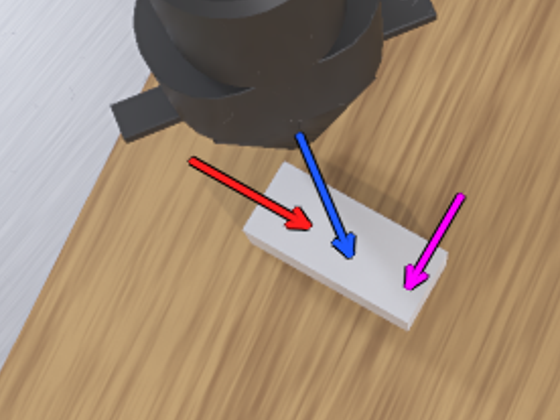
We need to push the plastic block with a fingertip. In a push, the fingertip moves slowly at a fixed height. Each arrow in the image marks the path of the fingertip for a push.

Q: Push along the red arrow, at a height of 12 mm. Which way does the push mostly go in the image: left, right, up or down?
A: right

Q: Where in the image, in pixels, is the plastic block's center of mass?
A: [346, 247]

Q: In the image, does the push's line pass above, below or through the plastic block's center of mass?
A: Through it

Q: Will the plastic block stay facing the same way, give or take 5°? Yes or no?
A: Yes
